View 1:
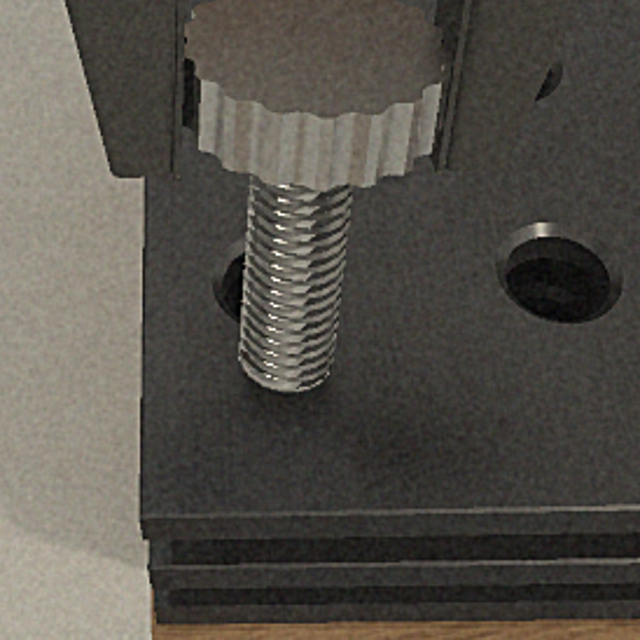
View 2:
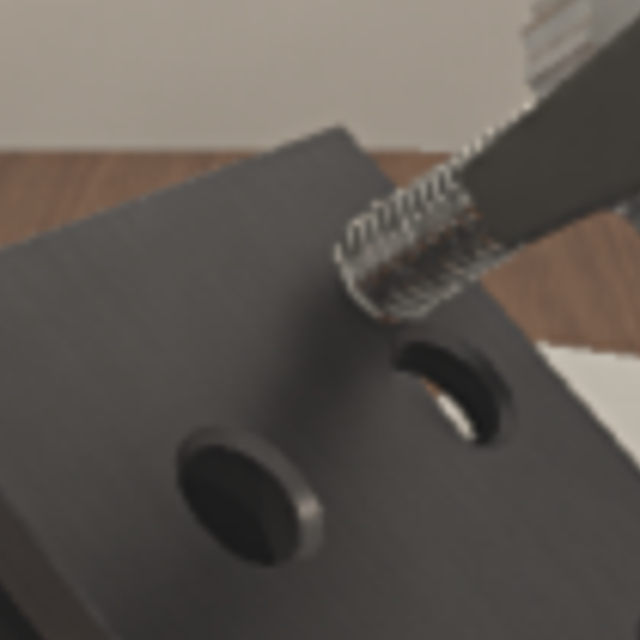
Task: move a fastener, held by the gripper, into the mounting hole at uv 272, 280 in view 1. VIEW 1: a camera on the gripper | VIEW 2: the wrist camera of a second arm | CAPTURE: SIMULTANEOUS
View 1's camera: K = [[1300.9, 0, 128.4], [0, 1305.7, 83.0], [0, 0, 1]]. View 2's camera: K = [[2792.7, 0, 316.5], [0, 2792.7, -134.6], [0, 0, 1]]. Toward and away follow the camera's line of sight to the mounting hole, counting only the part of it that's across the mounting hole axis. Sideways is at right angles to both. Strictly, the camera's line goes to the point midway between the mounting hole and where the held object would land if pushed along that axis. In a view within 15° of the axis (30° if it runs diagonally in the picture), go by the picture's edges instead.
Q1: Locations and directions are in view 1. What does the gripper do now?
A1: Swing the fastener's rear end 3 degrees left and 14 degrees to the near side, pivoting on its tip. Move the fastener 2 mm left and 14 mm to the far side. Then slide it straight in.
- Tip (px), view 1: (285, 360)
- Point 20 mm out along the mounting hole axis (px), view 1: (271, 186)
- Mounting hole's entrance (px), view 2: (454, 384)
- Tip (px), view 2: (377, 273)
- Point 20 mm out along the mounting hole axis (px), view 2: (566, 262)
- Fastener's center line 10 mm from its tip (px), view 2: (440, 233)
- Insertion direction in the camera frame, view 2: [-0.54, 0.70, 0.46]
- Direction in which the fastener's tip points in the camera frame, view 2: [-0.64, 0.50, 0.58]
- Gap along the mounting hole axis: 2 mm
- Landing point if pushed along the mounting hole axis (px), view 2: (364, 288)
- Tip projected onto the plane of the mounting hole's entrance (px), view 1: (285, 370)

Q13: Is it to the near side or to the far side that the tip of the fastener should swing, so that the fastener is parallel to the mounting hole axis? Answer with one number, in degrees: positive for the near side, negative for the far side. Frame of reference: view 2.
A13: +7

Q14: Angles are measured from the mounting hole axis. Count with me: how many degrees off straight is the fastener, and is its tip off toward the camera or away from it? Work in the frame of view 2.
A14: 7 degrees, away from the camera.
